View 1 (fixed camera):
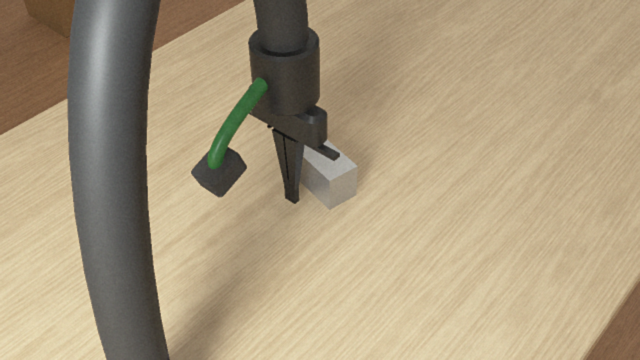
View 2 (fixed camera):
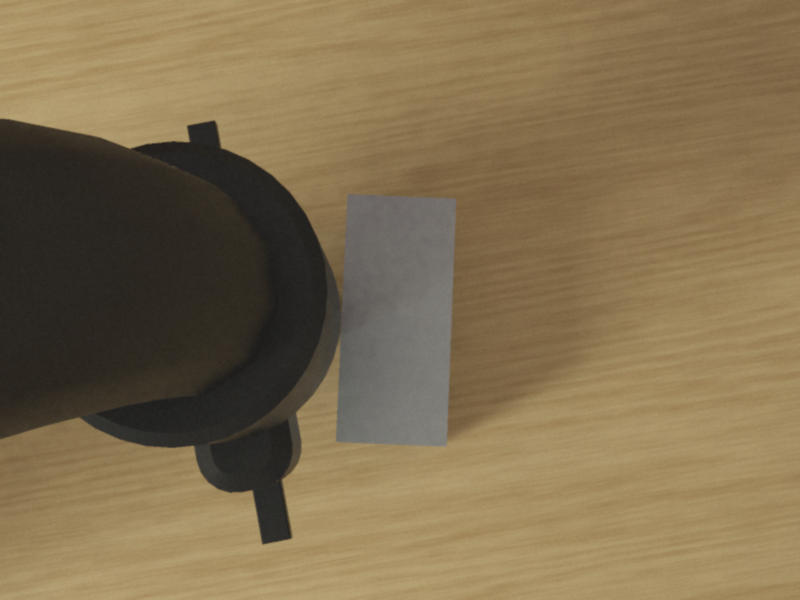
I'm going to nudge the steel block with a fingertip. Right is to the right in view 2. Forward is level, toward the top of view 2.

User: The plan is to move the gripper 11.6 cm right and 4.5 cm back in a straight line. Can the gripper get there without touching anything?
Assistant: No
